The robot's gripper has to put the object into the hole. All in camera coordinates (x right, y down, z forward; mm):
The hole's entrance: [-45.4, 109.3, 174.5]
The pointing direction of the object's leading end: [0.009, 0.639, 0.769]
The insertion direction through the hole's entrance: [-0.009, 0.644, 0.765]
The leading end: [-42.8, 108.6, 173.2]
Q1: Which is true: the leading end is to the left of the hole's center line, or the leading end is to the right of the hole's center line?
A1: Right
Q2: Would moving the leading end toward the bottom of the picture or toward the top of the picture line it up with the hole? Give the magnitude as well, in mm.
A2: Up, 0.2 mm
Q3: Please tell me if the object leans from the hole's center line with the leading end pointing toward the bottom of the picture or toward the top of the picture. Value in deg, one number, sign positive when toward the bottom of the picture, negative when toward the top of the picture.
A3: 0
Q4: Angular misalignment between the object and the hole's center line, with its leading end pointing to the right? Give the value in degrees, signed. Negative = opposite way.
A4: 1
